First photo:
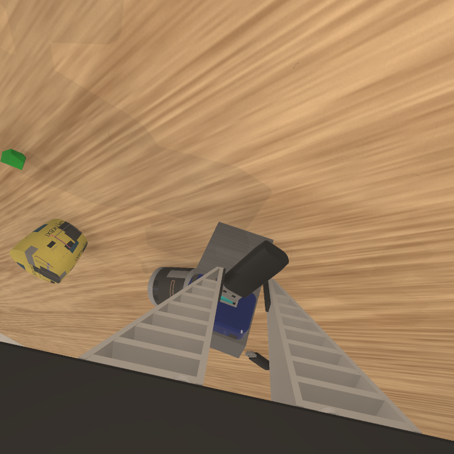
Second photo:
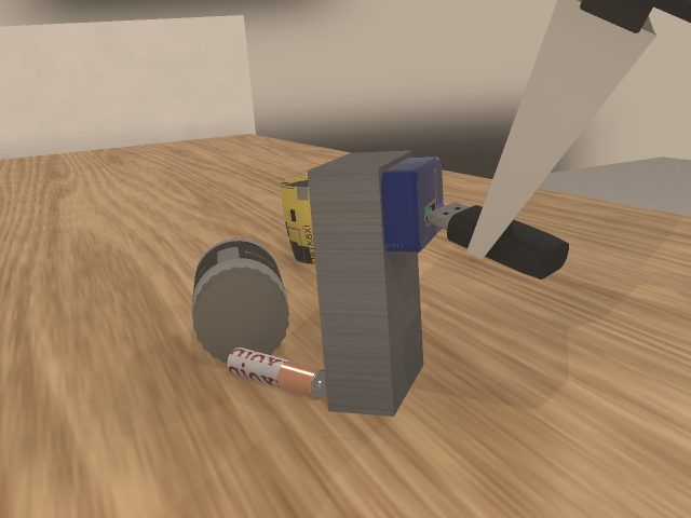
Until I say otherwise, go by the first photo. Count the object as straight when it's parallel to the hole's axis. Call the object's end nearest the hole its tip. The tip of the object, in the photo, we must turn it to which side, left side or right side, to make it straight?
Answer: right
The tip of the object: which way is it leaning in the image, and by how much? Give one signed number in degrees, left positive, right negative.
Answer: 26°
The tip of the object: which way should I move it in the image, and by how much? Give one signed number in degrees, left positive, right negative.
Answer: -26°
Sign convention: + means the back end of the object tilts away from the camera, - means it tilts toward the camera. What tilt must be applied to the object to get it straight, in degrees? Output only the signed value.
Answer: -15
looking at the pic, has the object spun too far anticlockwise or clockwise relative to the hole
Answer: anticlockwise
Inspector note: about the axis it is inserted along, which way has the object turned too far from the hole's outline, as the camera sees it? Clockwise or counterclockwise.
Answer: counterclockwise
